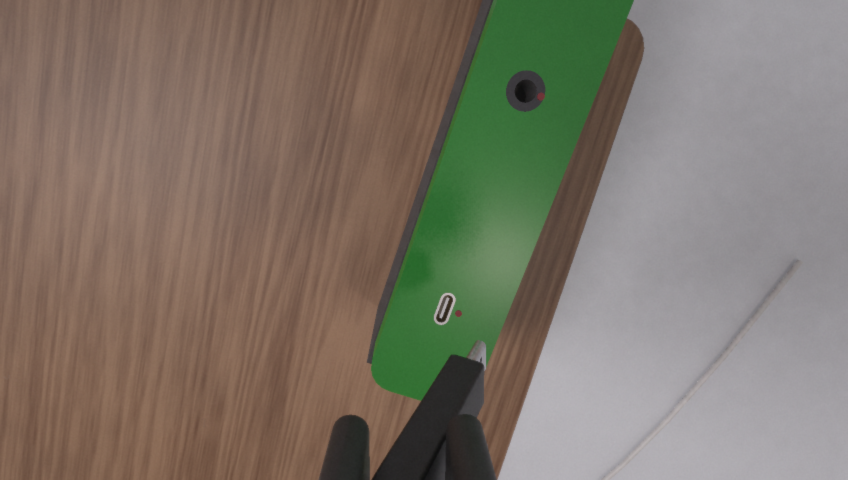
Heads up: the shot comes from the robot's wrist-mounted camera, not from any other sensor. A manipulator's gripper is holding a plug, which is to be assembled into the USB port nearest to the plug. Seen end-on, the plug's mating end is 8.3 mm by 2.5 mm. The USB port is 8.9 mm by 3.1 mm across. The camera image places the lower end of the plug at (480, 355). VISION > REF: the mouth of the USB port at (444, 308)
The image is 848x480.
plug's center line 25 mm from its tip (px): (427, 451)
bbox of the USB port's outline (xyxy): [436, 294, 453, 322]
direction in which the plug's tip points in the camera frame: [0.47, -0.44, 0.76]
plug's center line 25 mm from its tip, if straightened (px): (507, 428)
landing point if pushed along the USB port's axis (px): (459, 297)
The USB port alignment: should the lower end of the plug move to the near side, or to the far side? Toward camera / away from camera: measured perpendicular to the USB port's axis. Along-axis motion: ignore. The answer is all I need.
far side
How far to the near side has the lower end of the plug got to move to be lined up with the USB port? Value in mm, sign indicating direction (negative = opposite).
-2
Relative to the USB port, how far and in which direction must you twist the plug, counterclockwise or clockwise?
Twist it 19° clockwise.
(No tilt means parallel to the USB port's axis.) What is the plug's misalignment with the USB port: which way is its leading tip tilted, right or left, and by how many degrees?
Right, 33 degrees
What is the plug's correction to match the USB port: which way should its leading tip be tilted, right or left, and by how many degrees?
Left, 33 degrees
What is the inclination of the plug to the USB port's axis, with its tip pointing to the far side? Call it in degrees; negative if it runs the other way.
-9
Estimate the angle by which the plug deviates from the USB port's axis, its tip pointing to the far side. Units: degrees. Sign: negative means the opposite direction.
-9
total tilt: 34°
